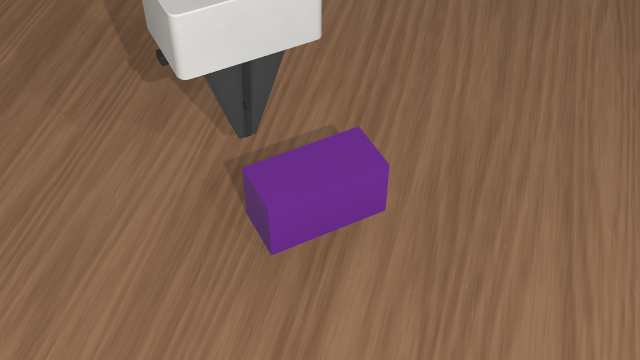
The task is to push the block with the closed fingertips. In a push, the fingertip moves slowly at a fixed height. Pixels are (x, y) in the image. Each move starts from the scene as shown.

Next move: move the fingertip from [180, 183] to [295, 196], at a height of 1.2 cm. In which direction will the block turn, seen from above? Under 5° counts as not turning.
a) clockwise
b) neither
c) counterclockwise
c

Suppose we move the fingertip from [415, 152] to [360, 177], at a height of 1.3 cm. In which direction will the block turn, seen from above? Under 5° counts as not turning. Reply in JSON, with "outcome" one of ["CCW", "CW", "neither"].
{"outcome": "neither"}

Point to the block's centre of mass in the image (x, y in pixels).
[315, 189]

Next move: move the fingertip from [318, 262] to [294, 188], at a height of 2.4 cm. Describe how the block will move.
It slides, and turns clockwise by about 30° (seen from above).

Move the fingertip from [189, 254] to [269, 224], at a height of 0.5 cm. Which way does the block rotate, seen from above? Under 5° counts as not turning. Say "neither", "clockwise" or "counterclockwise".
neither

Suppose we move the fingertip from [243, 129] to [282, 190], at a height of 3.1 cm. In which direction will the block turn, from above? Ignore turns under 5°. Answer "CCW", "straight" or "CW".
CCW

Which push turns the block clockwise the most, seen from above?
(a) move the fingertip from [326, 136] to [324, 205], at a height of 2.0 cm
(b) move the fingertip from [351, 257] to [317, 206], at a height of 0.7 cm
(a)

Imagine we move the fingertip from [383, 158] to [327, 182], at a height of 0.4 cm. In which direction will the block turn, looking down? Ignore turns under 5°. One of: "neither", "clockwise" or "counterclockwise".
counterclockwise

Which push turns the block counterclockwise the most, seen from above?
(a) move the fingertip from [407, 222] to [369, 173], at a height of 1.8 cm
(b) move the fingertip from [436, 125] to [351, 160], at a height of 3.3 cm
(a)

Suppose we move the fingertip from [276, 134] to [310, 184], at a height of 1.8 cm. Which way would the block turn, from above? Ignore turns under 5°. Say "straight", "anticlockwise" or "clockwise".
straight
